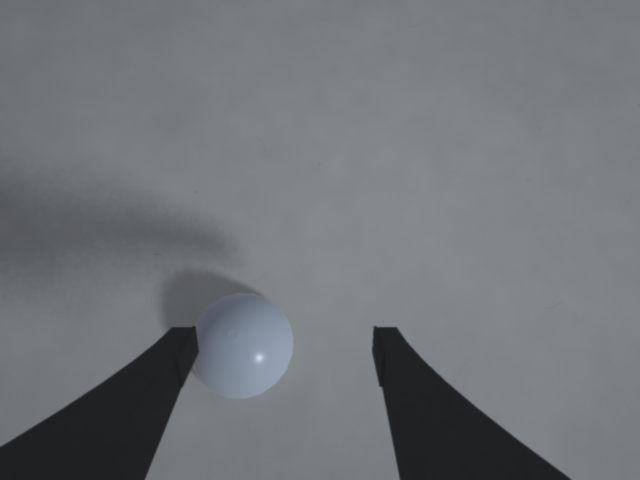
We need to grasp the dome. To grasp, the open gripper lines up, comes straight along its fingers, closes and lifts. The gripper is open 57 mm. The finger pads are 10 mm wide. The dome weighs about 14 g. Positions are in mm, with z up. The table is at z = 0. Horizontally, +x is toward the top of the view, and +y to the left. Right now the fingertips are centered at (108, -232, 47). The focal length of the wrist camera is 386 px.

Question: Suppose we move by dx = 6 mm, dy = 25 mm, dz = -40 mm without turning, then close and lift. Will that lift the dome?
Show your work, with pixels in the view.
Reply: Open fingertips: (166, 340) and (301, 340)
Their height above the table: 8 mm
Way in: clear.
The fingers overlap it by 17 mm from their tips.
Width at the pads: 42 mm
Once gripped, the pads press on it about 15° from head-on.
Weight: about 14 g
Center of mass: (239, 340)
The pads can hold that.
Answer: Yes
